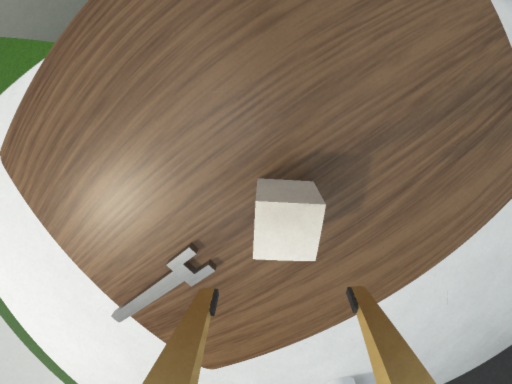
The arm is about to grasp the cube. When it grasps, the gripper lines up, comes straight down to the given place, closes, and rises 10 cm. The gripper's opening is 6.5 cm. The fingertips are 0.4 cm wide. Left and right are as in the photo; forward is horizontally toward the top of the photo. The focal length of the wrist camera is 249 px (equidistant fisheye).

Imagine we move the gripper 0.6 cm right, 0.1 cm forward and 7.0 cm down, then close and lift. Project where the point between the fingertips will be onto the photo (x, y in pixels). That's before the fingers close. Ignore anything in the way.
(286, 224)

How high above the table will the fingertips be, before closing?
2.9 cm

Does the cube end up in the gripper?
Yes

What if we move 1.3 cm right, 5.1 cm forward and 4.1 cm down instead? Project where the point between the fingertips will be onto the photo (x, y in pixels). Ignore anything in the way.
(306, 170)

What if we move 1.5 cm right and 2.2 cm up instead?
(319, 324)

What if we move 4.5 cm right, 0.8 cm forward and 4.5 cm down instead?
(347, 233)

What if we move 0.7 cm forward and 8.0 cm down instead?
(277, 210)

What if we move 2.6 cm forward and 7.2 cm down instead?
(279, 190)

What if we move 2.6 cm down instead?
(281, 261)

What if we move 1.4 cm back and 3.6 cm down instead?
(279, 269)

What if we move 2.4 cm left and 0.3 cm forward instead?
(235, 287)
